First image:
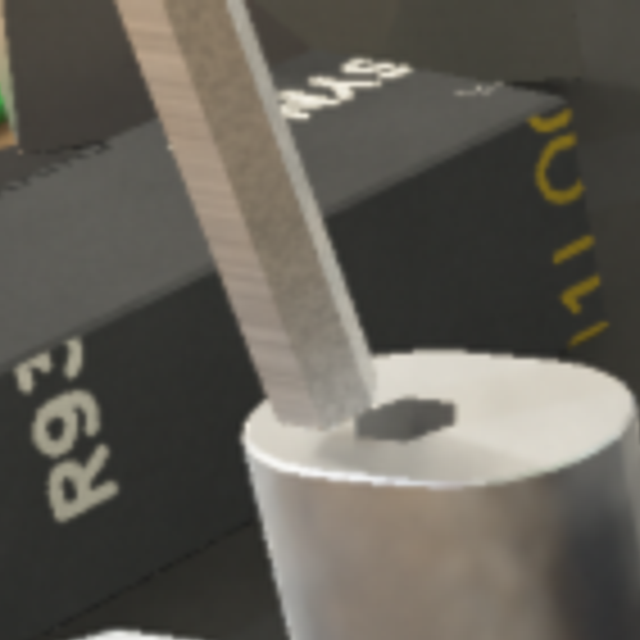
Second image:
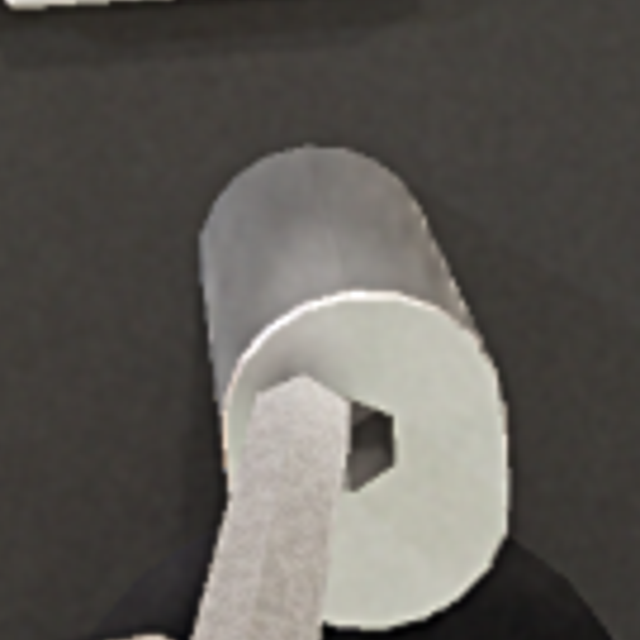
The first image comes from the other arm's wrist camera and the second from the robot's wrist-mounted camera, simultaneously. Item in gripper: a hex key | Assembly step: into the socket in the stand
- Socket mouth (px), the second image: [348, 444]
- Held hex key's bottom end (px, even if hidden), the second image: [302, 420]
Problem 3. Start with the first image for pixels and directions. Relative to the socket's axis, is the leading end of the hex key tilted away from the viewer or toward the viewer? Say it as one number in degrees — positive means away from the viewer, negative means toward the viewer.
+9
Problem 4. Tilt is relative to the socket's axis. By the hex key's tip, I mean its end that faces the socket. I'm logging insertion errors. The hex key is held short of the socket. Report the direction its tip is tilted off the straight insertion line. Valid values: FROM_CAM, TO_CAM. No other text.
FROM_CAM
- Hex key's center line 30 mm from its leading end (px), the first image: [196, 45]
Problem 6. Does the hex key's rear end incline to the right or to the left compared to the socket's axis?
Left
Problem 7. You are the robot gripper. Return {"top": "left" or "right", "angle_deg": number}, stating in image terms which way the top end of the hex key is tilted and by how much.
{"top": "left", "angle_deg": 7}
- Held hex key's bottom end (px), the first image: [329, 404]
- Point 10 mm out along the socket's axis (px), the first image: [378, 294]
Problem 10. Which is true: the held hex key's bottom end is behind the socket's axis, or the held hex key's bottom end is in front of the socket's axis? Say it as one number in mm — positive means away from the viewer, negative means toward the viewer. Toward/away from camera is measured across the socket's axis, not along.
-0.8
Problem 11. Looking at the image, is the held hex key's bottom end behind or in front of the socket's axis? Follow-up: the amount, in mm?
In front, 0.8 mm
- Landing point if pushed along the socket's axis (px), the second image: [299, 406]
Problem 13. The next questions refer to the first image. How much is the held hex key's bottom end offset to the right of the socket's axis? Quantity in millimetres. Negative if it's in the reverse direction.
-5.3
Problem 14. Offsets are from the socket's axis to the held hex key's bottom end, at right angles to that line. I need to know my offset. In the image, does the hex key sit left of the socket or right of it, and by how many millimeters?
Left of it, 5.3 mm
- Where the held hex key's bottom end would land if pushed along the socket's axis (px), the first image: [336, 434]
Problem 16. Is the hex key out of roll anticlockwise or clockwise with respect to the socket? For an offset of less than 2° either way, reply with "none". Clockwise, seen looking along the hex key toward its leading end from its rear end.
Clockwise
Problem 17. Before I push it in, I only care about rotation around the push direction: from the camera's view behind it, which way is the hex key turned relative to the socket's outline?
Clockwise
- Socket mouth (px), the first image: [405, 419]
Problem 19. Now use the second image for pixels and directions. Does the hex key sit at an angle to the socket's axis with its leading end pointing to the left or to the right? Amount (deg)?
Right, 11°
